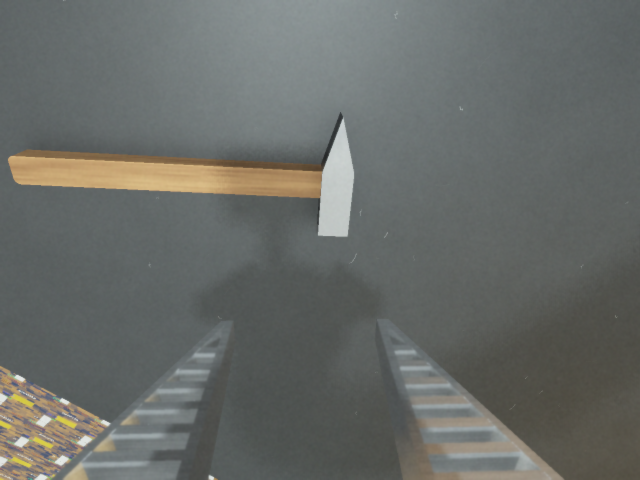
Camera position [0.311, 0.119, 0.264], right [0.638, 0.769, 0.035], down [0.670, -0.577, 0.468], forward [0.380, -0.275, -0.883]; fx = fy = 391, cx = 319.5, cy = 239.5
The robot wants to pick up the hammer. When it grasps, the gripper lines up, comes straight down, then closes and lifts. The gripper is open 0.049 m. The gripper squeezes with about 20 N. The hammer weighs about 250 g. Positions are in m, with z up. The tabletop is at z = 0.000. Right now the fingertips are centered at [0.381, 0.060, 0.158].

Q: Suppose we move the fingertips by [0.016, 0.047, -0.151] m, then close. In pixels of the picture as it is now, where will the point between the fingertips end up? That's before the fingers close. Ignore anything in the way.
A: [373, 157]

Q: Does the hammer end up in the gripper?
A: No

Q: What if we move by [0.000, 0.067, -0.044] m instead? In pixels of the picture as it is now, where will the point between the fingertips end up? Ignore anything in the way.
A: [431, 169]

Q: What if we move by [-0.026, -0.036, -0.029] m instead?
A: [198, 289]

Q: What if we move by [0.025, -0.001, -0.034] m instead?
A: [339, 311]

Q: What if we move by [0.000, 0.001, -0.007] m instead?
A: [308, 315]

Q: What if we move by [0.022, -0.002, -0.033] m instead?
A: [334, 309]

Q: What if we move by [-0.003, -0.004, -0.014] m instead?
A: [293, 306]

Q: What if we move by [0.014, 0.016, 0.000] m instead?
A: [366, 329]
